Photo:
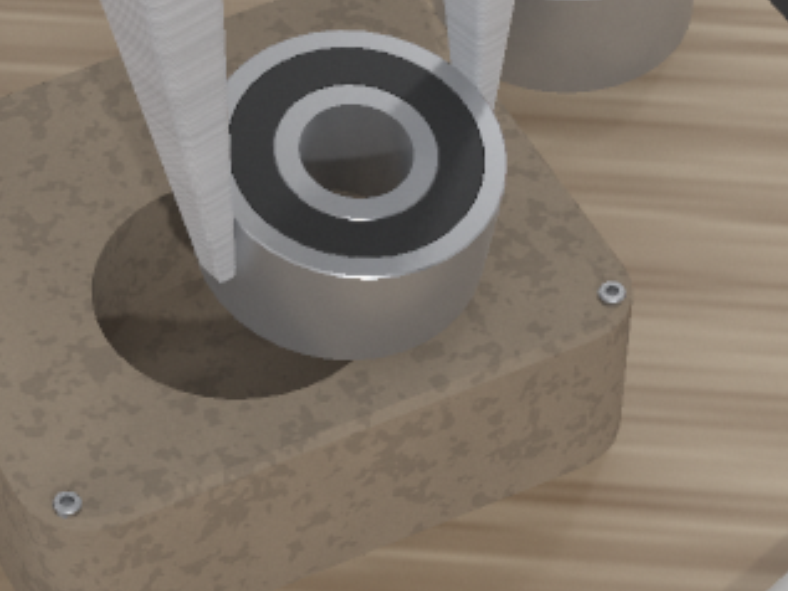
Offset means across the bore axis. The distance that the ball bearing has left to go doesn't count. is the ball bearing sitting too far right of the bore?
yes

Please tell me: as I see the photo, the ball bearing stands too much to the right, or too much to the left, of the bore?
Too much to the right

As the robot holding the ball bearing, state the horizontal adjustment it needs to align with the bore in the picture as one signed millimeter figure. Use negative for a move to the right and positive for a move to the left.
+15.2 mm

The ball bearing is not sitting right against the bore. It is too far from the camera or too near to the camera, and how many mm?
Too far from the camera, by 4.9 mm.

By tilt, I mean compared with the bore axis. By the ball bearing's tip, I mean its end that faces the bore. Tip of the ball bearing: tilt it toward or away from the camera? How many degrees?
Toward, 8°

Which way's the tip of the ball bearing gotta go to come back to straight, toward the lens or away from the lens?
Toward

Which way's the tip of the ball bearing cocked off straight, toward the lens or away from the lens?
Away

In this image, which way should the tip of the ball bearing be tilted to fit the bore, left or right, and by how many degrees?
Right, 7 degrees

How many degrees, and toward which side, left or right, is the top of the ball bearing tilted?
7 degrees, right

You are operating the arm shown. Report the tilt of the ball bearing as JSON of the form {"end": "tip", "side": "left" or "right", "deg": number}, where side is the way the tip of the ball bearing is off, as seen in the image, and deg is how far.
{"end": "tip", "side": "left", "deg": 7}
